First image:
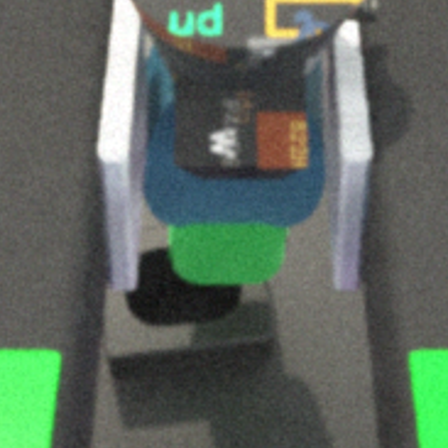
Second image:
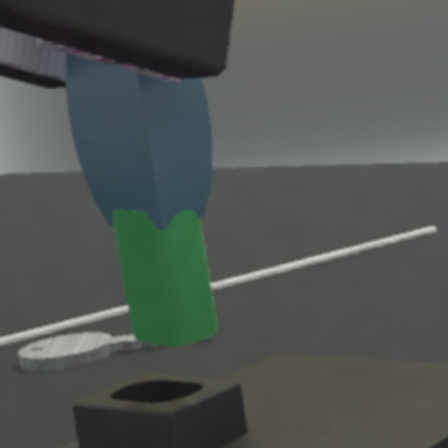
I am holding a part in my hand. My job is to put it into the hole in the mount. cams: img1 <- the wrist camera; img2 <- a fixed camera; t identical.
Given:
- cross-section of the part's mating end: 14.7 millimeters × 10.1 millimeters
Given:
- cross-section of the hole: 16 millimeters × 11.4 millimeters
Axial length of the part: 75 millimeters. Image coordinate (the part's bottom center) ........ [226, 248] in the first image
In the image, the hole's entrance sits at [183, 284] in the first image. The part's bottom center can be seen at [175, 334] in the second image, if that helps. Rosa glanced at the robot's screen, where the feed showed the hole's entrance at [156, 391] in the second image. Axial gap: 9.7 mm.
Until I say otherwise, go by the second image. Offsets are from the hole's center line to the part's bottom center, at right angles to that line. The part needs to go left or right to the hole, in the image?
Left

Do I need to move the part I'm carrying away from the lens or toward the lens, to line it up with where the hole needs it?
I need to move it away from the lens.

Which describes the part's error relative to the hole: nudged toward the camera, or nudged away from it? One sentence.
It's nudged toward the camera.

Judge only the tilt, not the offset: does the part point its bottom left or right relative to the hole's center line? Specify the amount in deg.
Right, 1.5°

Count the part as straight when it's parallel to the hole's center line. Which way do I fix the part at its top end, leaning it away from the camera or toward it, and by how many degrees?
Away from the camera, 2.9°

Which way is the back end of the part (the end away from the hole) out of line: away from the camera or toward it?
Toward it

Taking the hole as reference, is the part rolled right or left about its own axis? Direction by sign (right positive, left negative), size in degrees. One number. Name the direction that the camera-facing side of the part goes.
-7.6
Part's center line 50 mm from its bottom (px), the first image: [237, 71]
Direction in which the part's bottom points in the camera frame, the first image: [-0.03, 0.50, 0.87]
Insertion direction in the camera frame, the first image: [0.00, 0.54, 0.84]
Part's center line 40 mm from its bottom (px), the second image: [133, 87]
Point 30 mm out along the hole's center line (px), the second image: [130, 210]
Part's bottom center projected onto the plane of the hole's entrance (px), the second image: [184, 393]
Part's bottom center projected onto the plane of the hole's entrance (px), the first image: [227, 277]

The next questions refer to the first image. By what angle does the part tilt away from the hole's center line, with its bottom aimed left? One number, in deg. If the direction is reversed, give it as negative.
1.3
